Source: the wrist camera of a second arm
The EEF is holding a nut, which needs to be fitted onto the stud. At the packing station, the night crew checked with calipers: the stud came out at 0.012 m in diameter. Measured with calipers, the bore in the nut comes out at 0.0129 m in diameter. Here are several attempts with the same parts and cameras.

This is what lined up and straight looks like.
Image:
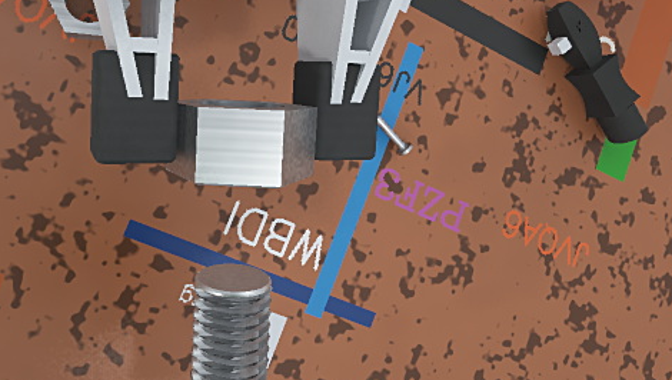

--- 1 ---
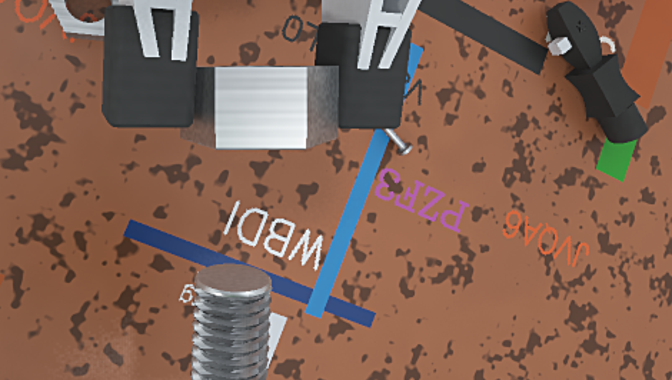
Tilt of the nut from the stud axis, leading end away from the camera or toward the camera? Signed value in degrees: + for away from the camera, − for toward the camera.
1
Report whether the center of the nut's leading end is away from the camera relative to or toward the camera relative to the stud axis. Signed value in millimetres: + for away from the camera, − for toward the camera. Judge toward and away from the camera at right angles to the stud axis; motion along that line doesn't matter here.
-3.2
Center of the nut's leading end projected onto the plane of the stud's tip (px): (251, 286)

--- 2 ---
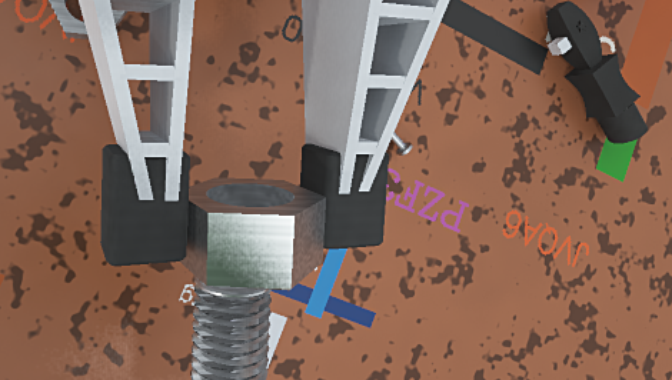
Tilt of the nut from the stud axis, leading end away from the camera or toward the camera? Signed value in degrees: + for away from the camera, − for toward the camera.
2
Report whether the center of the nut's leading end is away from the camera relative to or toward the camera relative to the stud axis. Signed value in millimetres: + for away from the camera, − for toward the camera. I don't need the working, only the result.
-0.5
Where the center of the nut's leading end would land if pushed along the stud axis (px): (246, 279)

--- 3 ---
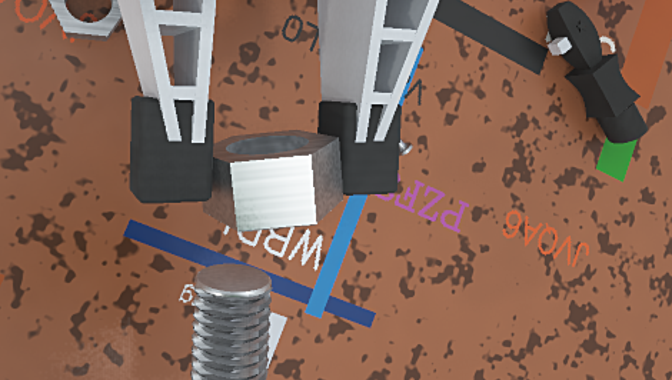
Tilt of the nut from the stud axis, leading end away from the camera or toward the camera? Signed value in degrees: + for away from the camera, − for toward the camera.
4
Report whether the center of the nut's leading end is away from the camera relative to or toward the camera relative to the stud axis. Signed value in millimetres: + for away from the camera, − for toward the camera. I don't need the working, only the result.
5.2
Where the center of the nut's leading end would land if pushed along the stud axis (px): (269, 266)

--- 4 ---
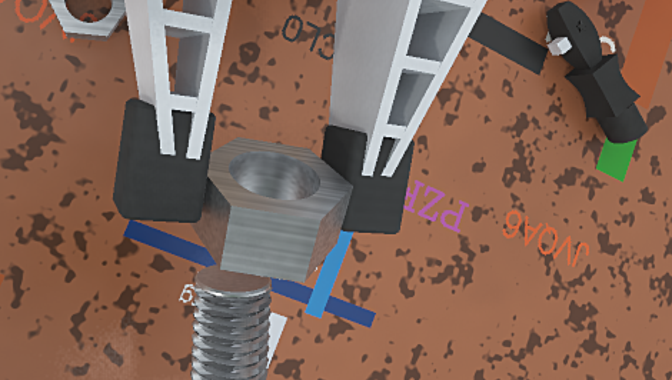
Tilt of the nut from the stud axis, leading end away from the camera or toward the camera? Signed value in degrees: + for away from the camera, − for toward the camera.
19
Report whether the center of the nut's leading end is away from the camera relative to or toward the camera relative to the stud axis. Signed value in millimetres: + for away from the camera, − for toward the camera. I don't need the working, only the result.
-1.2
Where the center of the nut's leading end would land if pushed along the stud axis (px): (259, 281)

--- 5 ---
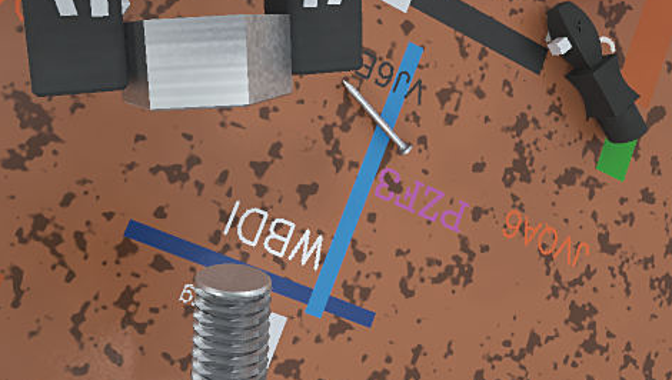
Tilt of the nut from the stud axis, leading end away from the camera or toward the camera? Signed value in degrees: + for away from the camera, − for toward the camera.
4
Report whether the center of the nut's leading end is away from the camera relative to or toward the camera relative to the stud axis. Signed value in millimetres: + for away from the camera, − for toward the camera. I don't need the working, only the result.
-8.6
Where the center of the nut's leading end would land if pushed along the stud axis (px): (198, 300)

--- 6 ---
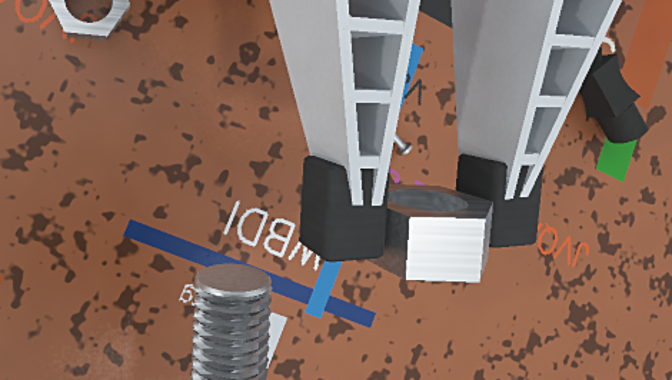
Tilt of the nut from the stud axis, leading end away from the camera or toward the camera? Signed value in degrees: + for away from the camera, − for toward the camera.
3
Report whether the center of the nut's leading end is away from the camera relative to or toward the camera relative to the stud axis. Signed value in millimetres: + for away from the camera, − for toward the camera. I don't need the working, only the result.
16.9
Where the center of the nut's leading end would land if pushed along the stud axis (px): (421, 261)

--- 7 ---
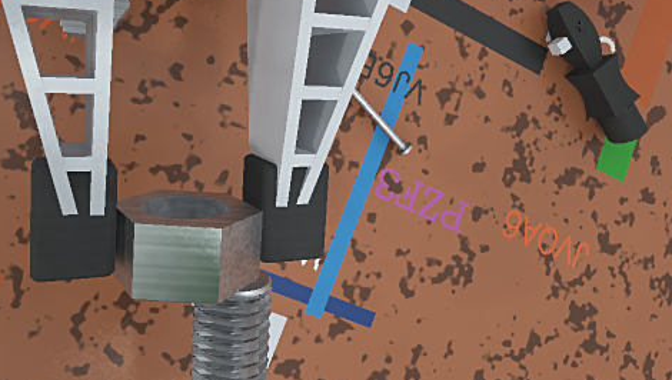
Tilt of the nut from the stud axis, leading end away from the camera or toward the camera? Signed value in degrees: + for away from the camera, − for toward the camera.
0
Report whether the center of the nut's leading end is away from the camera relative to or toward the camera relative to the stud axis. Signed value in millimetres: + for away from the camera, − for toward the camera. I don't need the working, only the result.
-2.1
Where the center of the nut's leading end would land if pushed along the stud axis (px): (182, 280)
